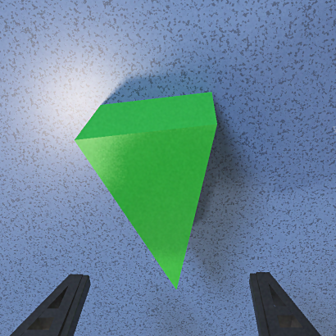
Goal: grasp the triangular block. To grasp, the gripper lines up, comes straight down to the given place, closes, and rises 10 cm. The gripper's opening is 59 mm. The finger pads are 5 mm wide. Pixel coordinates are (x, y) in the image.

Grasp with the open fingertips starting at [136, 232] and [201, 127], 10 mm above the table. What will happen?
A finger hits the triangular block on the way in.
